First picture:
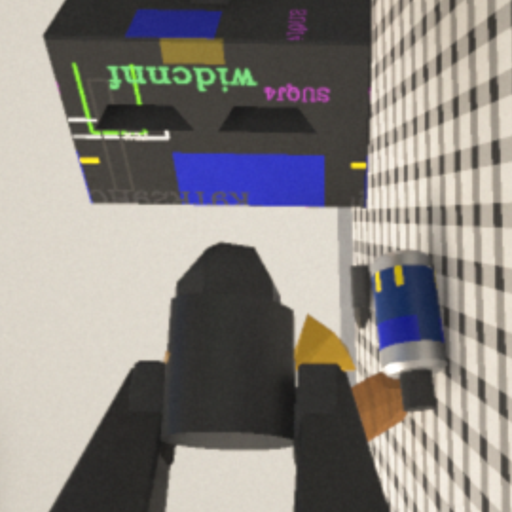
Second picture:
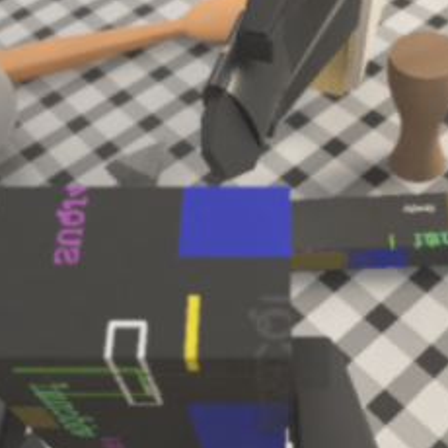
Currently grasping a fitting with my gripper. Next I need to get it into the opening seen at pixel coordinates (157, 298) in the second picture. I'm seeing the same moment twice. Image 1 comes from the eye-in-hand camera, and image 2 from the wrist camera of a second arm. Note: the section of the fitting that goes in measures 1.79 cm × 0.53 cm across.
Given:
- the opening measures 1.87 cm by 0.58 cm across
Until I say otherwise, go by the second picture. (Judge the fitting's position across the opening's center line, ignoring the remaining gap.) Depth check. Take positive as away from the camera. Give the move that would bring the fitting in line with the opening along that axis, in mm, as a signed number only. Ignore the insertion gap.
+5
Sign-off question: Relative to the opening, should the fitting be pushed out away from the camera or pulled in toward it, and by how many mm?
Out away from the camera, 5 mm
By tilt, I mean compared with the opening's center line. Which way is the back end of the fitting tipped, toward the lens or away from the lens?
Away from the lens
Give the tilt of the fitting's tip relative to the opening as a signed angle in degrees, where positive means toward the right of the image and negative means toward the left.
-17°
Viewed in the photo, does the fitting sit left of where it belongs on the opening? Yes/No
No
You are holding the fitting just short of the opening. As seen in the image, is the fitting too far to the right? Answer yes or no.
Yes
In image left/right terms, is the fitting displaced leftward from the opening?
No
